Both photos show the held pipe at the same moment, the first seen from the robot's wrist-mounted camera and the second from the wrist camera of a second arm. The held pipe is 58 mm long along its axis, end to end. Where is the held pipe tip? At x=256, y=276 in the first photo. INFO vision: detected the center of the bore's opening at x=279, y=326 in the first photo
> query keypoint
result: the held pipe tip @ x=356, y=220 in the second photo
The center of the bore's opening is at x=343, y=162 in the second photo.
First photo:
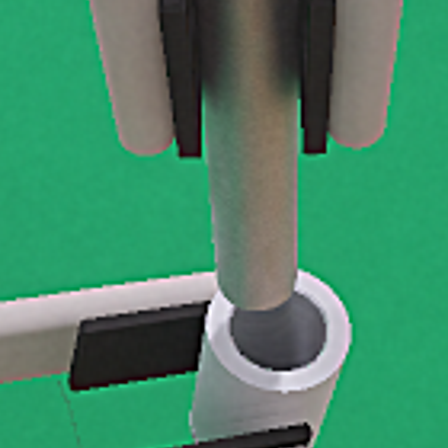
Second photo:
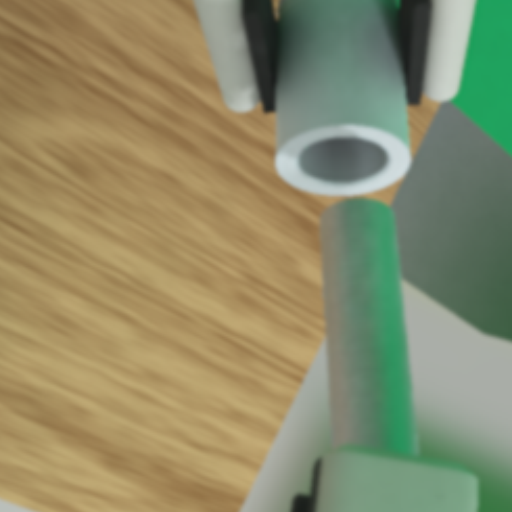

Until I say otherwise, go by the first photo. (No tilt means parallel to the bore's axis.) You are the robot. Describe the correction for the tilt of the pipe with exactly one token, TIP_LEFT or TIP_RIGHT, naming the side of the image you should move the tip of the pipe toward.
TIP_LEFT

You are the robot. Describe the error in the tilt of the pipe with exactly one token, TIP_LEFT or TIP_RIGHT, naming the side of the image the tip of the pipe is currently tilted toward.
TIP_RIGHT

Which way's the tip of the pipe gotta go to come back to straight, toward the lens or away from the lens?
Toward

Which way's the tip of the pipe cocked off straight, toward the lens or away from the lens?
Away
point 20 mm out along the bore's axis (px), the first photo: x=300, y=242
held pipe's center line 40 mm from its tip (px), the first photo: x=249, y=66
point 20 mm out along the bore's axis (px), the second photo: x=347, y=291
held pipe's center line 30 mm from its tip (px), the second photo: x=373, y=431
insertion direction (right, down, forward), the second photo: [-0.04, -0.94, 0.34]
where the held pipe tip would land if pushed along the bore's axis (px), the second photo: x=353, y=147
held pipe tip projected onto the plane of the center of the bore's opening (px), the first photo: x=246, y=322
